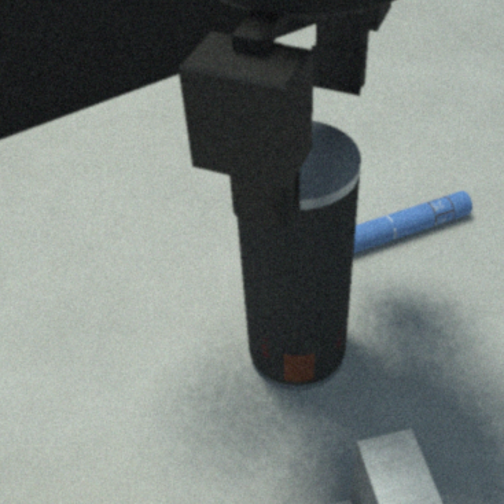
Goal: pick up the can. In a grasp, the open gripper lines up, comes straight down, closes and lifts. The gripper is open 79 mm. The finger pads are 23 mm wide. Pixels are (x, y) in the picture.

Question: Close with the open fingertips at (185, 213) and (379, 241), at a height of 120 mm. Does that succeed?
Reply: No
